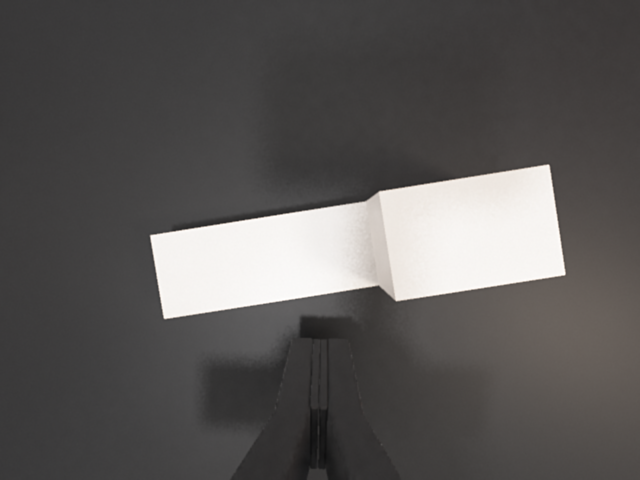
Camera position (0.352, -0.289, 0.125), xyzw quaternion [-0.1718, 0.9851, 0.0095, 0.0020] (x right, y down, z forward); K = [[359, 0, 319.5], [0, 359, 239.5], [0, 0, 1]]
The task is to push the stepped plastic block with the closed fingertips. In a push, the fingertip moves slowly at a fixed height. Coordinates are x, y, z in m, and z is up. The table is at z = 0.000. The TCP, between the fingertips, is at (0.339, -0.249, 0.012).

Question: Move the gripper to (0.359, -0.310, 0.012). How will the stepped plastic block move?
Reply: It slides, and turns clockwise by about 55° (seen from above).

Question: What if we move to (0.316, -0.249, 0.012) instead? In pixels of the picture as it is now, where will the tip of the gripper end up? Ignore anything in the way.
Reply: (387, 391)

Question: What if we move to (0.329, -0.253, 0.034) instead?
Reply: (361, 399)

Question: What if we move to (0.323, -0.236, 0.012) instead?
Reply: (351, 422)
